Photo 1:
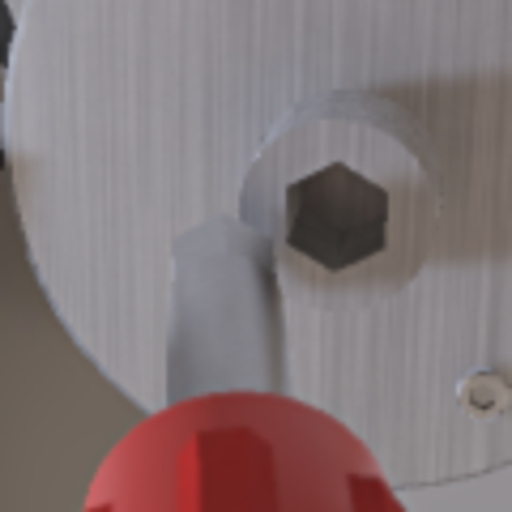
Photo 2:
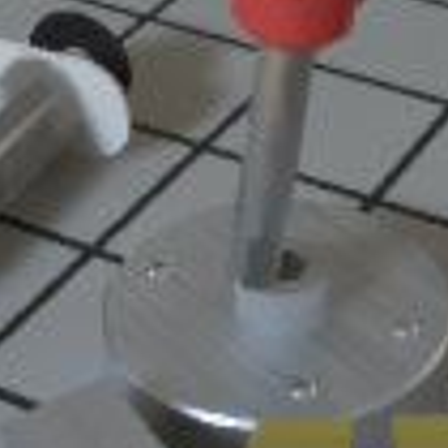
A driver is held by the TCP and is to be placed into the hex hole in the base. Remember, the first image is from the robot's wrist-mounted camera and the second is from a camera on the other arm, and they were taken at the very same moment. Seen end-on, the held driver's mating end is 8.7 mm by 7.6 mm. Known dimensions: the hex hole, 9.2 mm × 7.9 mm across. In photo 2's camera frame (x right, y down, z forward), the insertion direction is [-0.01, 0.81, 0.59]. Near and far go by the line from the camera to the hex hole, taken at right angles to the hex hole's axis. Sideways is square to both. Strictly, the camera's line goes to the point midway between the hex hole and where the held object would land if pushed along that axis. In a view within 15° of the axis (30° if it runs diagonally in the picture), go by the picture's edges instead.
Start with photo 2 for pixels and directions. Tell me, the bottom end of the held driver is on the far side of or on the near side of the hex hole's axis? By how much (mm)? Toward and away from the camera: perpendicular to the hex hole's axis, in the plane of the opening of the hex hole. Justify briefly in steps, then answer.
Photo 2: tip at [252, 277], hex hole at [281, 266]
Photo 1: tip at [222, 262], hex hole at [336, 217]
Let g be the gap along the axis, d the offset away from photo 2's camera, and s the offset to the right in photo 2
s ≈ -4.8 mm
In photo 2 it looks -1.8 mm out along the axis: 0.78 g + 0.62 d + 0.01 s = -1.8
In photo 1 it looks 6.1 mm out along the axis: 0.31 g - 0.88 d + 0.36 s = 6.1
Solving: g = 3.8 mm, d = -7.6 mm
So: 7.6 mm to the near side

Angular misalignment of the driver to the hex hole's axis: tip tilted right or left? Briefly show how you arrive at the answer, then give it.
Tip at [252, 277]
30 mm back along its center line: [277, 111]
If it were straight, that would be at [248, 119]
The difference has a component of 29.6 px right
At about 6.65 px/mm, that's 29.6 / 6.65 = 4.5 mm
Its tail end leans asin(4.5 / 30) = 9° that way, so its tip points left
So: Left

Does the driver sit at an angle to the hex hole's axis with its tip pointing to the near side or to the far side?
Near side
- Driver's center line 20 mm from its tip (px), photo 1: [228, 362]
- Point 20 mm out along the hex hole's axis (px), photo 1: [307, 304]
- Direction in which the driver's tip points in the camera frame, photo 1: [-0.02, -0.45, 0.89]
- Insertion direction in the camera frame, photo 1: [0.15, -0.43, 0.89]
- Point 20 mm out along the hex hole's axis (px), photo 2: [280, 166]
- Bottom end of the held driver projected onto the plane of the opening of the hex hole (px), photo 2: [252, 295]
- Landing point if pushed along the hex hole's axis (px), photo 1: [229, 247]
